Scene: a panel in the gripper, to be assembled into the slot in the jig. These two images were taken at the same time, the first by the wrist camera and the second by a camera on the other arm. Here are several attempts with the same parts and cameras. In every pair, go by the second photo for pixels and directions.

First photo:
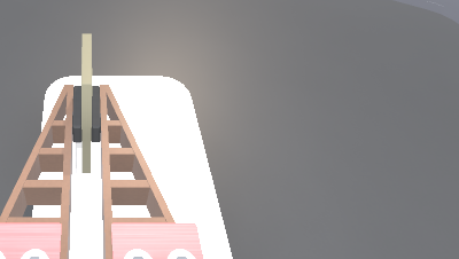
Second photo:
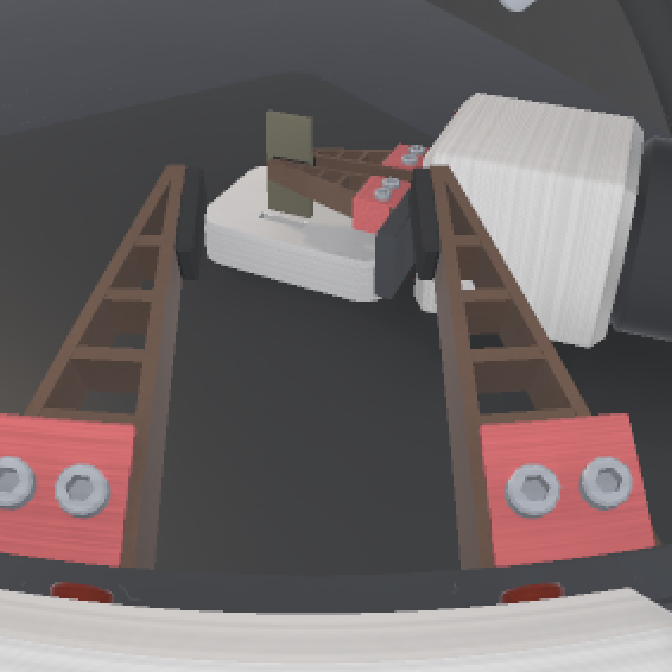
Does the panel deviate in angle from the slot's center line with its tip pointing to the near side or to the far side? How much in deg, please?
0 deg

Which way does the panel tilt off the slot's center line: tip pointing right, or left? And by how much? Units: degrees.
0 deg

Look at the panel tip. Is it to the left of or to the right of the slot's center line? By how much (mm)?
Right, 3 mm

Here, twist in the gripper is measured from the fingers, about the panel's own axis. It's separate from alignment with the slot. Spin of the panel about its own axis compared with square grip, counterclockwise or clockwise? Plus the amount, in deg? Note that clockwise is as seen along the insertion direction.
0 deg

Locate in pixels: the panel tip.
[290, 212]

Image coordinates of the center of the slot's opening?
[282, 220]

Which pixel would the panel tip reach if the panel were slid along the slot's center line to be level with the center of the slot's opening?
[290, 219]

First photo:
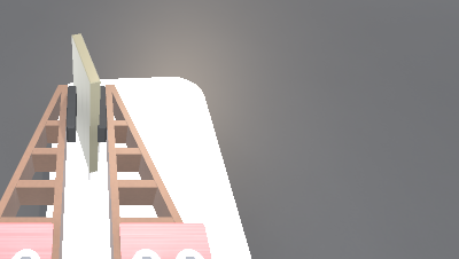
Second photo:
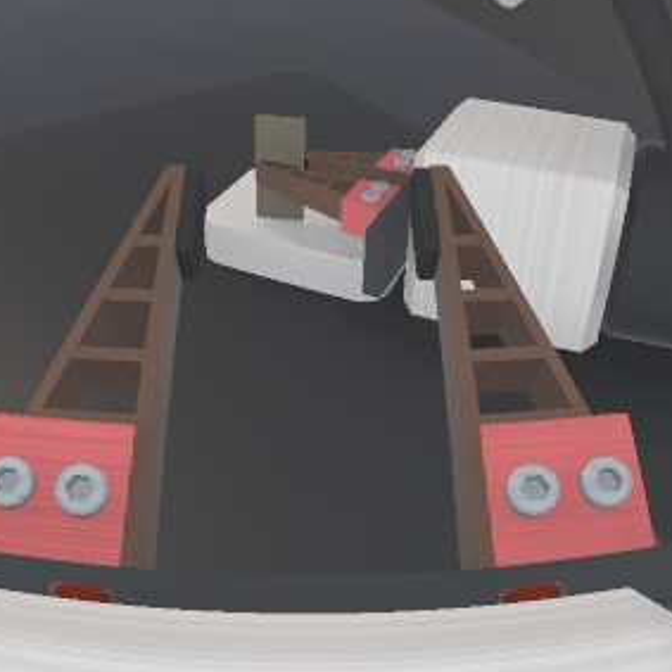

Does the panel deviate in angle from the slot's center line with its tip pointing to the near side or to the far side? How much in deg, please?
Near side, 3 deg

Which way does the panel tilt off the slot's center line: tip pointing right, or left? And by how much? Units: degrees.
Left, 1 deg

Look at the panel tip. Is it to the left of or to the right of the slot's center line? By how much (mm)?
Left, 1 mm

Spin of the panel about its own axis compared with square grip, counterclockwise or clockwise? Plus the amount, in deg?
Counterclockwise, 15 deg

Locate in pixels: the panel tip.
[280, 217]

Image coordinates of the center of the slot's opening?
[282, 220]

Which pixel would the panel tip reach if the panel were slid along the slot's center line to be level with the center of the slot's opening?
[280, 223]

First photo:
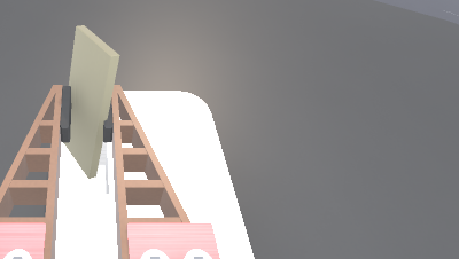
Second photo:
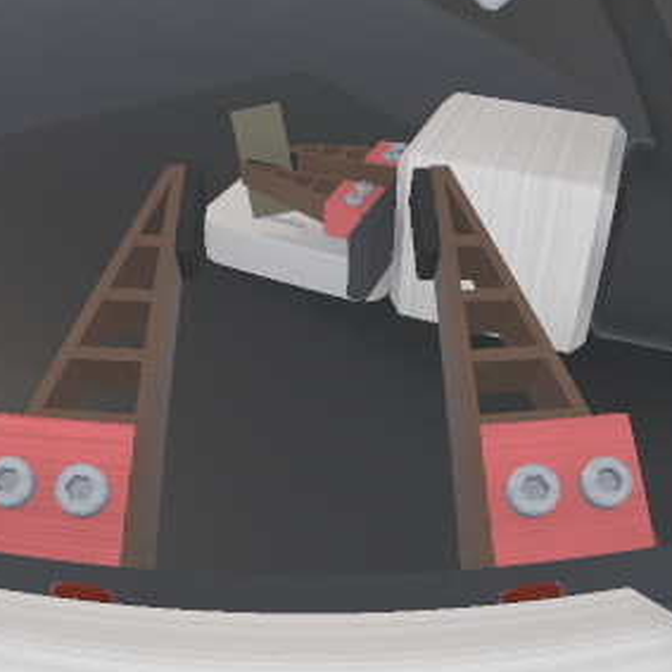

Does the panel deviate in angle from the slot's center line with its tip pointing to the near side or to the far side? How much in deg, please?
Near side, 14 deg

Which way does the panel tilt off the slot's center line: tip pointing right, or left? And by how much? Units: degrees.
Right, 10 deg

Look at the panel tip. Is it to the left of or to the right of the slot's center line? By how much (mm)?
Left, 2 mm

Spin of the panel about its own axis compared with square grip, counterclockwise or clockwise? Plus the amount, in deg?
Counterclockwise, 29 deg

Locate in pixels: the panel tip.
[277, 213]

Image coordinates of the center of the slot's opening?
[282, 220]

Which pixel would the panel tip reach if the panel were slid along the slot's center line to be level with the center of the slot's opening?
[277, 230]

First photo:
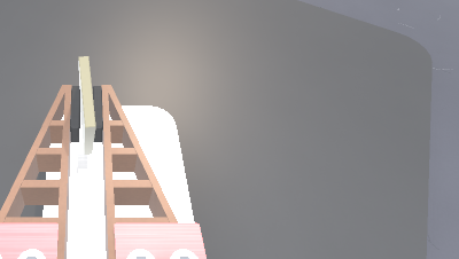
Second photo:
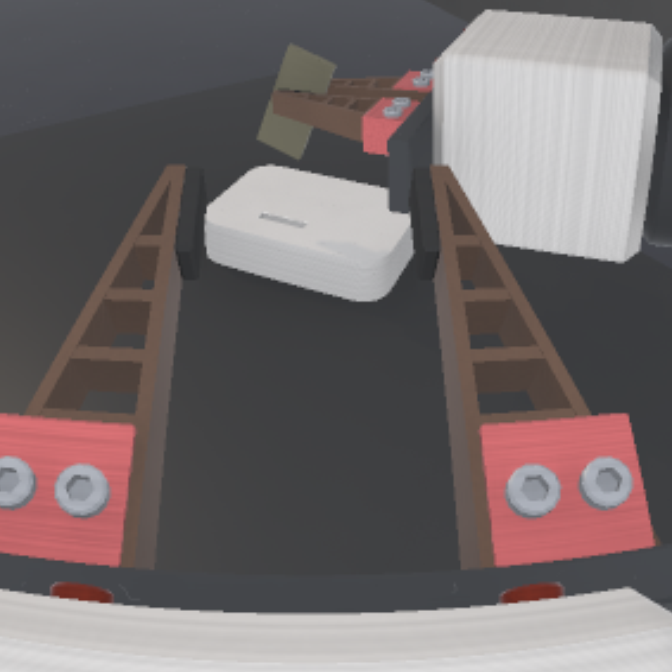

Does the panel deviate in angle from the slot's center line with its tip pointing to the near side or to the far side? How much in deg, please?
Far side, 9 deg

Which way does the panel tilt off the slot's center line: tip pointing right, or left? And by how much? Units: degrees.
Left, 18 deg

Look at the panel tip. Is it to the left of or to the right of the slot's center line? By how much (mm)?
Left, 1 mm

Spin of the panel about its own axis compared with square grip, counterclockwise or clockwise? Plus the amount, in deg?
Counterclockwise, 5 deg

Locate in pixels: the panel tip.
[278, 148]

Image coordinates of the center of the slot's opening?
[282, 220]

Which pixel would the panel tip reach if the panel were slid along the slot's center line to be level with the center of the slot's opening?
[280, 217]
